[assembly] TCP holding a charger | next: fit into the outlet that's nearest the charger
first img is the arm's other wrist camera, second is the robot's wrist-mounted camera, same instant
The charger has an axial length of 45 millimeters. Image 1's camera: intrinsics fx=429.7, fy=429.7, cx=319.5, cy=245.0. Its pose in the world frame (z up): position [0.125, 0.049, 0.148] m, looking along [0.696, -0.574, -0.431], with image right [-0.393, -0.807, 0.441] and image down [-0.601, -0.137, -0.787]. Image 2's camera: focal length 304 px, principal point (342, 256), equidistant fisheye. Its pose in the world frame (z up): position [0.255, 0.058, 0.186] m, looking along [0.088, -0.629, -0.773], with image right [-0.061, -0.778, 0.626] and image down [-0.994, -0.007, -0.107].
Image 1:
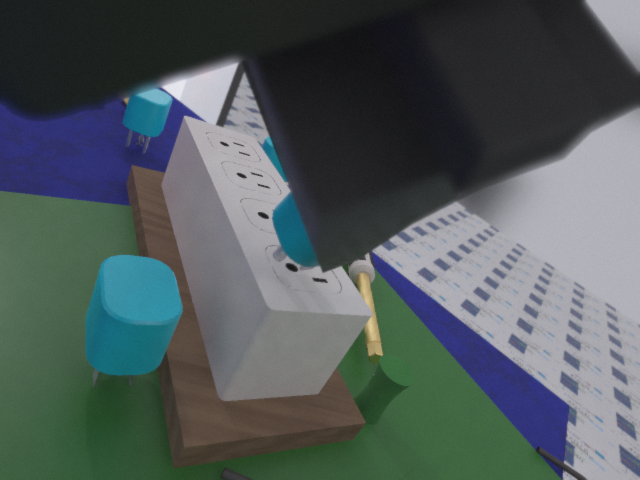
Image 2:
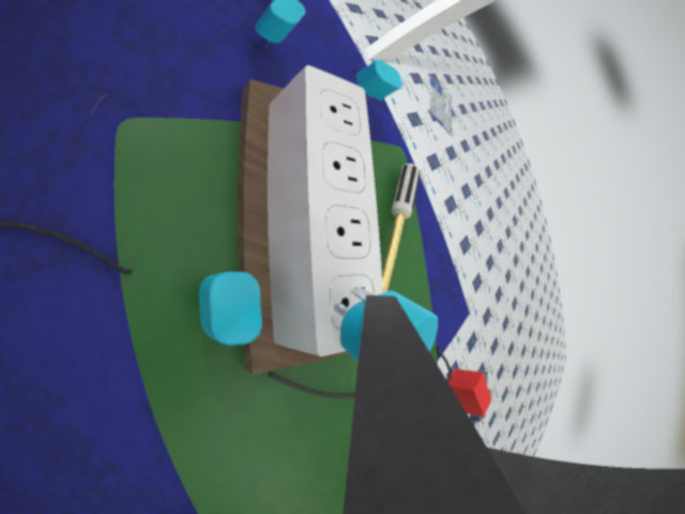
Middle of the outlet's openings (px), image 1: (303, 269)
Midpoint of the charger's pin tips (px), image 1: (289, 255)
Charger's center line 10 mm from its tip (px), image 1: (303, 243)
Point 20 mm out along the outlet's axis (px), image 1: (325, 229)
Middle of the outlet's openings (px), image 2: (353, 301)
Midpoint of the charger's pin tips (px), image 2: (346, 303)
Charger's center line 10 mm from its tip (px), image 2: (359, 312)
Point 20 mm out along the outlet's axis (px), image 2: (380, 301)
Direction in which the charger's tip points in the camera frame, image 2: [-0.59, -0.33, 0.74]
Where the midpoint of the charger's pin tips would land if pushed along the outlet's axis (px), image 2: (339, 302)
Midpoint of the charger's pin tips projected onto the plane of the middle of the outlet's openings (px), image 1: (283, 266)
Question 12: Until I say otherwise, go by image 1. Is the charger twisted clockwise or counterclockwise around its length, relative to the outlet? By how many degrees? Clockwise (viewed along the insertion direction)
Counterclockwise, 13°
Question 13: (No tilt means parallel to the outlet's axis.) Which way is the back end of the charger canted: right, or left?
It's canted right.
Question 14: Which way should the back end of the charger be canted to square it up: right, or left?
It should be canted left.
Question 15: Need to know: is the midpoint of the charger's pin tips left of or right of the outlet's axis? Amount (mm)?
Left, 8 mm
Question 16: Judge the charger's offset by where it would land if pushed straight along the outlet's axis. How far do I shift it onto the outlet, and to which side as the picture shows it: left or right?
8 mm to the right
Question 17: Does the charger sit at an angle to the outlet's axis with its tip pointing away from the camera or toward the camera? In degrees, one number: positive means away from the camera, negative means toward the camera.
+21
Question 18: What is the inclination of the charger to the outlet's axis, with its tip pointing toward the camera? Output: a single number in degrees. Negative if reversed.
-21
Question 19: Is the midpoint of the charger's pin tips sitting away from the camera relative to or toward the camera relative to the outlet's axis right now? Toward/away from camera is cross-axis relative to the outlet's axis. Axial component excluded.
Toward
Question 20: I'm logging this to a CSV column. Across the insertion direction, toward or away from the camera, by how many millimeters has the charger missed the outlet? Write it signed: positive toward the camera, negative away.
6
